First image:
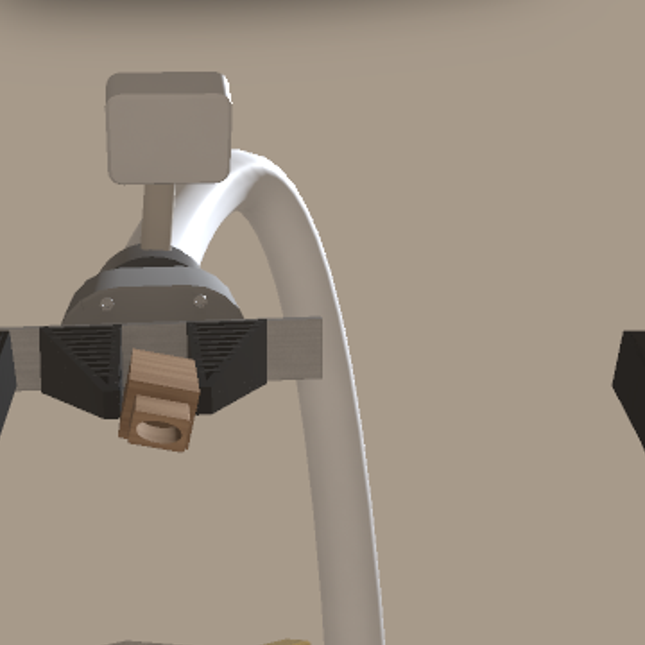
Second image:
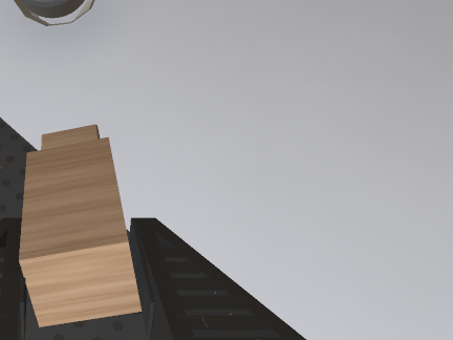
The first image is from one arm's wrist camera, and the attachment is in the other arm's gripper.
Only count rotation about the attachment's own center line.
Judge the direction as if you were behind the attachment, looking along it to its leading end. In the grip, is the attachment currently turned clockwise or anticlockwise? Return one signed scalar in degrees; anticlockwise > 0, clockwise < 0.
+12.7

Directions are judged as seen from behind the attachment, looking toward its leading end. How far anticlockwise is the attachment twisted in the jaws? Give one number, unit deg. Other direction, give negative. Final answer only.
+12.7

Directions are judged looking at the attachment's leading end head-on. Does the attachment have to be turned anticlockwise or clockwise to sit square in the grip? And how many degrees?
anticlockwise, 12.7°

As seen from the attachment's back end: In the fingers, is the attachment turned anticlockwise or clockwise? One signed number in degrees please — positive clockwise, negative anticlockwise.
-12.7
